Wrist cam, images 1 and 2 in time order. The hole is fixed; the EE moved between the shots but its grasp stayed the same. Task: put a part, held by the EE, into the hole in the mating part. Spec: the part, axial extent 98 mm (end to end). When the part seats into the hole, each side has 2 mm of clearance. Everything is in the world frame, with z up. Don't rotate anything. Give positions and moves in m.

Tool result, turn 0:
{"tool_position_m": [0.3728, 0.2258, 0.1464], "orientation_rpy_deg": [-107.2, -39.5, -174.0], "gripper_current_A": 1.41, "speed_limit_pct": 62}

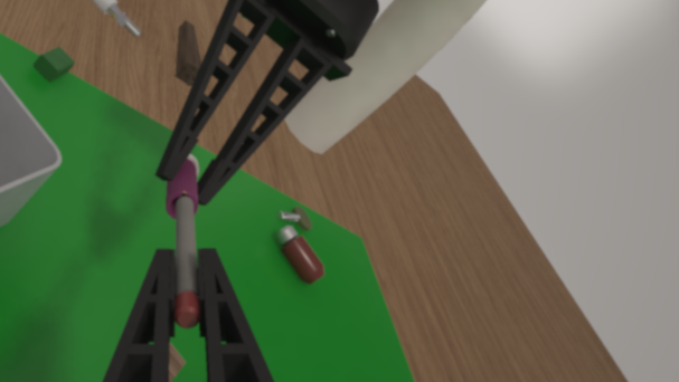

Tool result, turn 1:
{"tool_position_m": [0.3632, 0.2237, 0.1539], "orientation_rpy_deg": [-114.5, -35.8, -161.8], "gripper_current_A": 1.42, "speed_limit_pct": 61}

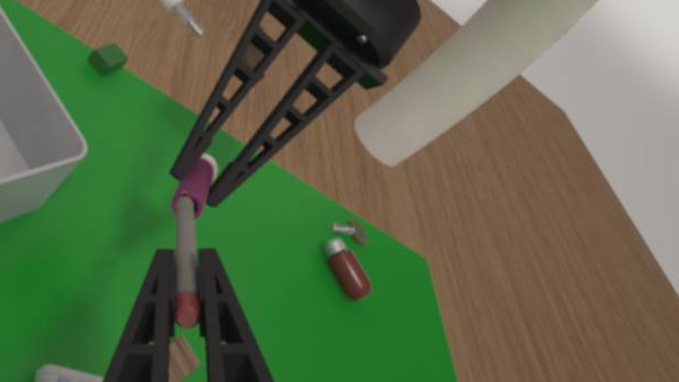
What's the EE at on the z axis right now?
0.1539

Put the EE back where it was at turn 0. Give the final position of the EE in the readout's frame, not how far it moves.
[0.3728, 0.2258, 0.1464]

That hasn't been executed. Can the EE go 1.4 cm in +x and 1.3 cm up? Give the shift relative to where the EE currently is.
[0.0140, 0.0000, 0.0130]
